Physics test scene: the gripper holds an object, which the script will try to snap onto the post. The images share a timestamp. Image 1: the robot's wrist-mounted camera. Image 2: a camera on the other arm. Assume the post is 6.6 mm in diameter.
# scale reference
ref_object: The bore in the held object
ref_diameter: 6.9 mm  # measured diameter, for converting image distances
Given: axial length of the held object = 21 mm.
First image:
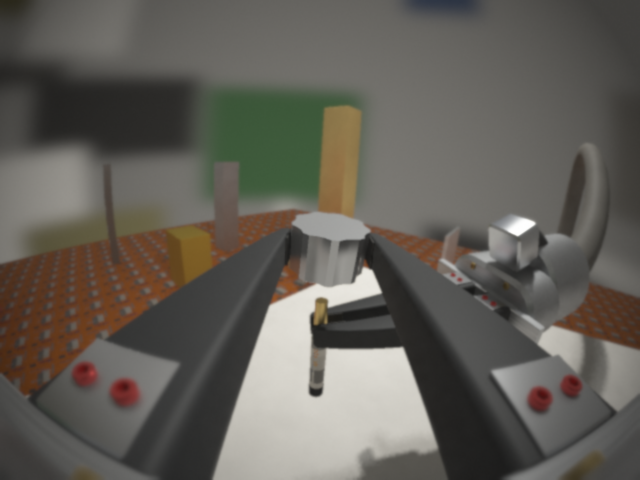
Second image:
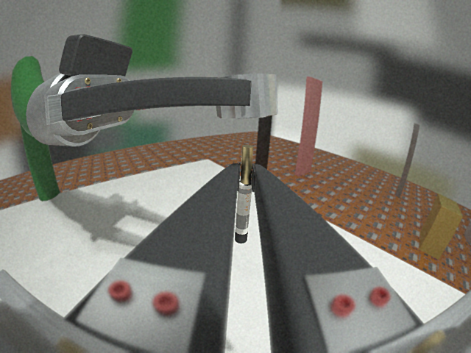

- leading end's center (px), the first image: (325, 267)
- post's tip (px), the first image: (321, 300)
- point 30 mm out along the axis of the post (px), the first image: (325, 243)
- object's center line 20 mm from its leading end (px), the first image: (331, 227)
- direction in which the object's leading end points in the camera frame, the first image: [-0.12, 0.91, 0.40]
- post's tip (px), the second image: (247, 146)
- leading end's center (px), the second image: (247, 114)
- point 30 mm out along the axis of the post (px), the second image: (251, 94)
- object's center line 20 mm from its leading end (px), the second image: (244, 79)
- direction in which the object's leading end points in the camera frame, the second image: [0.09, 0.90, 0.42]
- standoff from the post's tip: 18.6 mm
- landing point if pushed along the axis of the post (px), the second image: (245, 146)
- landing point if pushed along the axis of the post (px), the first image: (323, 301)
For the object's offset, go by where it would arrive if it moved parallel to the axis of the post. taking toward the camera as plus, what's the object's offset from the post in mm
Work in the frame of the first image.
+1.2 mm
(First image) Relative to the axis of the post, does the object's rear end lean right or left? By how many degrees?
right, 4°
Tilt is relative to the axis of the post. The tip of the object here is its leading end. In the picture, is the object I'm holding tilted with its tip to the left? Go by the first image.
Yes
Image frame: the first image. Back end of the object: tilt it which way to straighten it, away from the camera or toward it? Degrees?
Away from the camera, 7°
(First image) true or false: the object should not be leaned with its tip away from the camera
true
